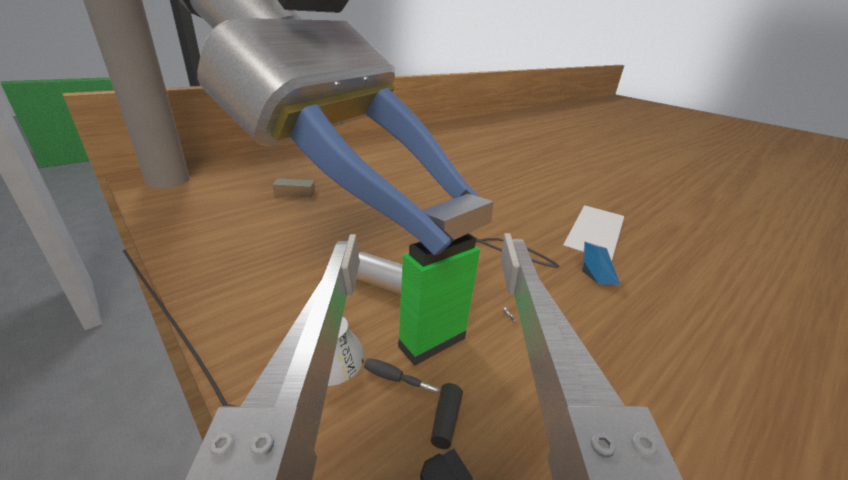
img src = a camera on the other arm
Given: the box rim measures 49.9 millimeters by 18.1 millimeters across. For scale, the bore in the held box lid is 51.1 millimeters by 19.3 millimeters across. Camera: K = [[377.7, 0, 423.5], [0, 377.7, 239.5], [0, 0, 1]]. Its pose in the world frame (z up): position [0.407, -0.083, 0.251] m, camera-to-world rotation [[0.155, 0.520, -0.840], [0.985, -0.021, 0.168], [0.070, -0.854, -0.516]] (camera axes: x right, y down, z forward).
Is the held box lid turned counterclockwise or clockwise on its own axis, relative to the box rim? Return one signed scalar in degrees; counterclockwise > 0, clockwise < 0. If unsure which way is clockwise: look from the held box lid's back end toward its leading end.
9

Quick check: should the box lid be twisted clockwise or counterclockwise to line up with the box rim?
clockwise

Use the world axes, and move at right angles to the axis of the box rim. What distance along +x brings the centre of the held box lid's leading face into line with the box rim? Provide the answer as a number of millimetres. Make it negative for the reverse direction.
5

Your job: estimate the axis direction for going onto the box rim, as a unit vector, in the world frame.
[0.00, 0.00, -1.00]

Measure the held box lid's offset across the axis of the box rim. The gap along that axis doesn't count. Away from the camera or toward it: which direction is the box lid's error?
Away from the camera.

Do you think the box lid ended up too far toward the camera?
No

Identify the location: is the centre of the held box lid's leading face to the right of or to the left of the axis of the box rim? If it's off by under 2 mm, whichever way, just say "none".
right

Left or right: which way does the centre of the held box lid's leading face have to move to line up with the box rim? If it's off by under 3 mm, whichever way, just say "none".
left

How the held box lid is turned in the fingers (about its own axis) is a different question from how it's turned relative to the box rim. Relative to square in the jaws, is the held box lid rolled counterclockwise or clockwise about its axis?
clockwise

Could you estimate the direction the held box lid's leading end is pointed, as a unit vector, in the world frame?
[0.10, 0.03, -0.99]

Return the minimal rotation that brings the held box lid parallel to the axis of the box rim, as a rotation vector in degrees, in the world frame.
[-2, 6, 0]

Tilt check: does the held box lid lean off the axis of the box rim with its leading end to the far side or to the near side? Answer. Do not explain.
near side

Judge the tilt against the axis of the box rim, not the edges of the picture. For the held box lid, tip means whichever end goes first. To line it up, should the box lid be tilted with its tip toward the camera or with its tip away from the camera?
Tilt it 5° with its tip away from the camera.
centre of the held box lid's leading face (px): [456, 228]
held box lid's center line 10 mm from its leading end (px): [457, 215]
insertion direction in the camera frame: [-0.07, 0.85, 0.52]
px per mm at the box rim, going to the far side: 0.7
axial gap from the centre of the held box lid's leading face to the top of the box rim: 8 mm
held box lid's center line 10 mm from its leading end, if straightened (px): [457, 216]
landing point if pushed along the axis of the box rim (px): [455, 237]
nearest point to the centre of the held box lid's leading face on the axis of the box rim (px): [444, 231]
